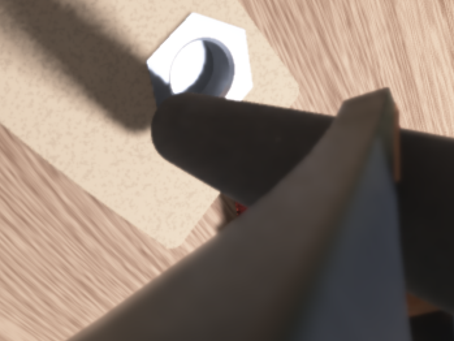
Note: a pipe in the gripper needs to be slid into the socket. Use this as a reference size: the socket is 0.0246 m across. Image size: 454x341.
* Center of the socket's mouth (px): x=203, y=74
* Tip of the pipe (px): x=185, y=128
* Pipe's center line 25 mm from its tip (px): x=213, y=139
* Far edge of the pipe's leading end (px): x=215, y=141
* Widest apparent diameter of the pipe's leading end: 74 px
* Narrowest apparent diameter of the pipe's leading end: 67 px
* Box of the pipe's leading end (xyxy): [150, 92, 218, 165]
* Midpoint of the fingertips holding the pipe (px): x=401, y=177
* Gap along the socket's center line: 16.4 mm
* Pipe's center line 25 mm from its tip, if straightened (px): x=222, y=151
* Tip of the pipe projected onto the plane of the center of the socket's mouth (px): x=165, y=116
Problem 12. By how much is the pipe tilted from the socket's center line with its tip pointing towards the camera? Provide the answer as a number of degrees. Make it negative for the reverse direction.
-10
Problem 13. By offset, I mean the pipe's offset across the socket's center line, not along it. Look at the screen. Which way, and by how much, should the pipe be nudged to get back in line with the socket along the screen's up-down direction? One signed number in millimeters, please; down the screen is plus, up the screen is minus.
-19.4 mm
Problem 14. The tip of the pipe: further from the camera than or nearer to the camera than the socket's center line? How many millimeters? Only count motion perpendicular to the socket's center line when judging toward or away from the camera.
6.2 mm nearer
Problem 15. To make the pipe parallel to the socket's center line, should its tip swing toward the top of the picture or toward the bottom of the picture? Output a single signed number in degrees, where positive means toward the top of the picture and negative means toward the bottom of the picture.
5
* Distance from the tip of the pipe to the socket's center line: 20.3 mm
